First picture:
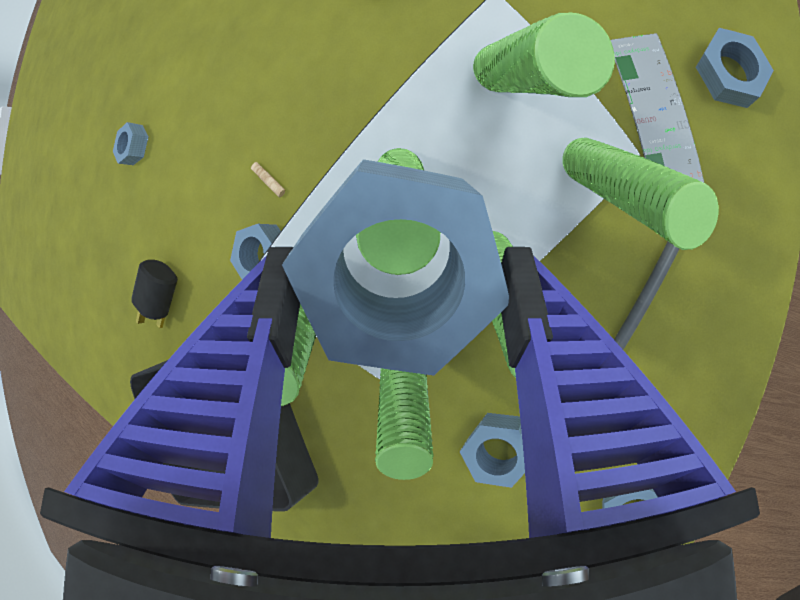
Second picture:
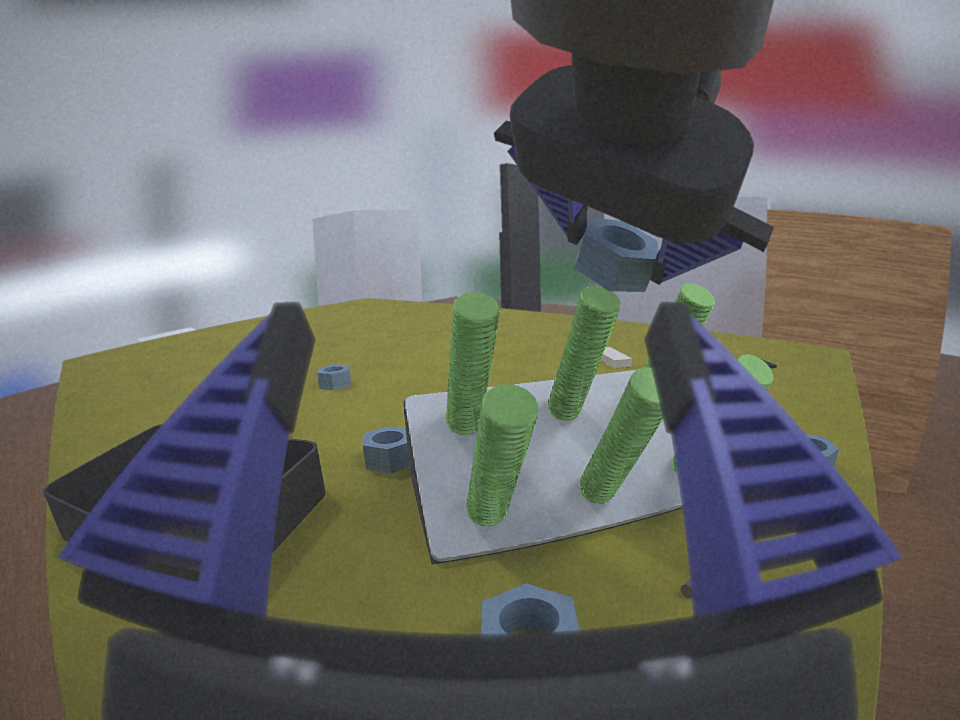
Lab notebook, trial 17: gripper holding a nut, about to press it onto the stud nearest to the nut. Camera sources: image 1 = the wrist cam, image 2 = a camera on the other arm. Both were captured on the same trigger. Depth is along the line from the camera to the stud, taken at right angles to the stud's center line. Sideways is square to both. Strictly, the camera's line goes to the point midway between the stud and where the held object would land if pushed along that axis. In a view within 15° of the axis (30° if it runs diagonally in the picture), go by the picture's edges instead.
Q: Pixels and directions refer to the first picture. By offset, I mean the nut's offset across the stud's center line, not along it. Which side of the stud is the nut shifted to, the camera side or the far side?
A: The camera side, 3 mm.
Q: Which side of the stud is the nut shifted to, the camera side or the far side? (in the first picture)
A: The camera side, 3 mm.
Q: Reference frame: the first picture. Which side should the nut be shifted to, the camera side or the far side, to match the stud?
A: The far side, 3 mm.
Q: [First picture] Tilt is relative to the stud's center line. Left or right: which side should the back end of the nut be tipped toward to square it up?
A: Left
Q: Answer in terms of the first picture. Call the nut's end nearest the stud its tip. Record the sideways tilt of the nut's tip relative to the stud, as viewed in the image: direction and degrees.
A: Left, 2°
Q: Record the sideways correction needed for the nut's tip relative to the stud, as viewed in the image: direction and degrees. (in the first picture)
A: Right, 2°
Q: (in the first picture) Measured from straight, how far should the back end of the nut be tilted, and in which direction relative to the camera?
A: 4°, away from the camera
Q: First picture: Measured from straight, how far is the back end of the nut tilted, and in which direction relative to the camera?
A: 4°, toward the camera
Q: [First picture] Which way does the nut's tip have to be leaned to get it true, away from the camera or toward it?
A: Toward
